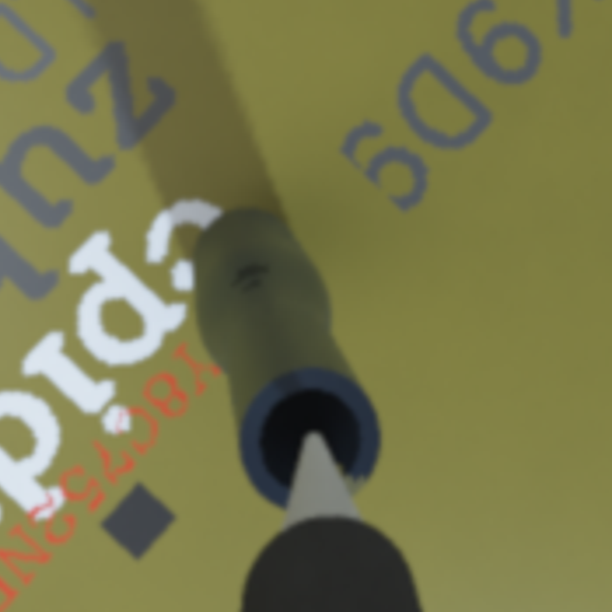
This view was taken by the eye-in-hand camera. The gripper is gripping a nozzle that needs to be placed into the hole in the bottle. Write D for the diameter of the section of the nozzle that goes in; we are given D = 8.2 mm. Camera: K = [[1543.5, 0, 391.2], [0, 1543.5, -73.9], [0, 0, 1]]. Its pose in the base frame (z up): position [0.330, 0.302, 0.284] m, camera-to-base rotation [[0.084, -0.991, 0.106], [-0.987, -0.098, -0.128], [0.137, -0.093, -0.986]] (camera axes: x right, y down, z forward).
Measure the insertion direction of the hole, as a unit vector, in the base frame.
[0.00, 0.00, -1.00]
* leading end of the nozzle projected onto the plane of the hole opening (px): (312, 437)
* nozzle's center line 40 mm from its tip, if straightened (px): (367, 586)
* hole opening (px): (310, 440)
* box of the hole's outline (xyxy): [259, 388, 361, 493]
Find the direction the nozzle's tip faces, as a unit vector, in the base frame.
[0.00, -0.07, -1.00]
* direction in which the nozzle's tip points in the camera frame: [-0.07, 0.10, 0.99]
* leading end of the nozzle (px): (314, 443)
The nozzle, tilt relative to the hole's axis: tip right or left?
right
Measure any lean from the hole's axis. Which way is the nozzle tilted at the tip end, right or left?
Right
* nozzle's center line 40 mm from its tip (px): (327, 585)
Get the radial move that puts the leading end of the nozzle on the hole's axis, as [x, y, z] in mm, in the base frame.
[-0.3, 0.1, 0.0]
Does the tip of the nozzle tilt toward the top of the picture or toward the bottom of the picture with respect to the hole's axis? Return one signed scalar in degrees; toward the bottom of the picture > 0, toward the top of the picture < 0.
0
